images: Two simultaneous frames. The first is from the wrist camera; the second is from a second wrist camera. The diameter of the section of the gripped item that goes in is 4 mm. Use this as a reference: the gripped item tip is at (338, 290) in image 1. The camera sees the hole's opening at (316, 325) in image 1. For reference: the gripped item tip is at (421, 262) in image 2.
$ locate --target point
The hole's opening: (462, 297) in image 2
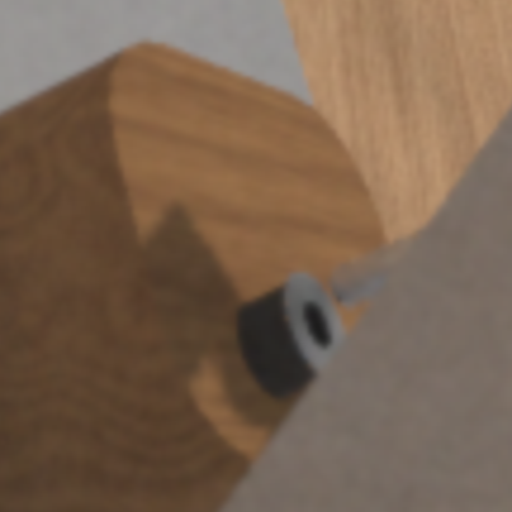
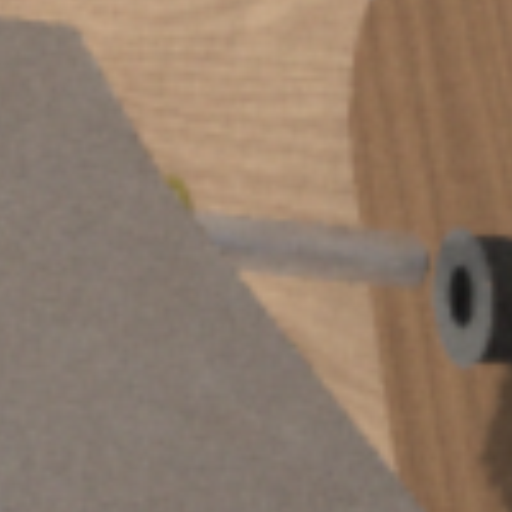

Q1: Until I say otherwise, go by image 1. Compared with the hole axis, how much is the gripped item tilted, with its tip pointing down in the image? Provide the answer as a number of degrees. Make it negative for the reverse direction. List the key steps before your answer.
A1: Tip at (338, 290)
10 mm back along its center line: (439, 246)
If it were straight, that would be at (436, 242)
The difference has a component of 4.9 px down in the image
At about 11.49 px/mm, that's 4.9 / 11.49 = 0.4 mm
Its back end leans asin(0.4 / 10) = 2° that way, so its tip points up in the image
Answer: -2
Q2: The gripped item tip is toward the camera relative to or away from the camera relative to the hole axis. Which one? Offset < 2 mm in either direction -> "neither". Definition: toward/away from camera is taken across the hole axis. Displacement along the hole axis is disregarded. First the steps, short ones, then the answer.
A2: Image 1: tip at (338, 290), hole at (316, 325)
Image 2: tip at (421, 262), hole at (462, 297)
Let g be the gap along the axis, d the offset away from image 1's camera, and s the offset downward in image 1
s ≈ -1.9 mm
In image 1 it looks 2.8 mm out along the axis: 0.91 g + 0.41 d = 2.8
In image 2 it looks -2.3 mm across the axis (down is positive): -0.83 d - 0.56 s = -2.3
Solving: g = 1.3 mm, d = 4.1 mm
Answer: away
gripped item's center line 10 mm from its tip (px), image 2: (284, 247)
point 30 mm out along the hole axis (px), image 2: (35, 269)
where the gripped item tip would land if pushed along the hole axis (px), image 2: (438, 263)
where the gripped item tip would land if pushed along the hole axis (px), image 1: (326, 296)
